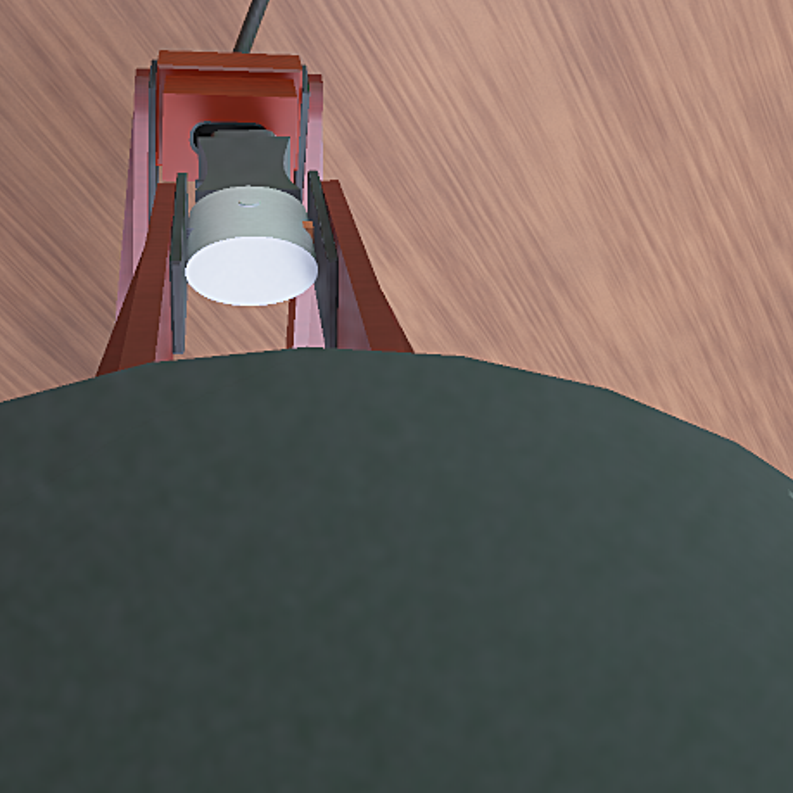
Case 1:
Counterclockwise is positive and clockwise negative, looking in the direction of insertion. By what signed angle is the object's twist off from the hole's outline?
+3°
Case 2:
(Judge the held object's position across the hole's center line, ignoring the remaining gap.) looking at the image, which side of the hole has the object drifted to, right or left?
right
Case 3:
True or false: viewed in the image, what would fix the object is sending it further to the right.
False
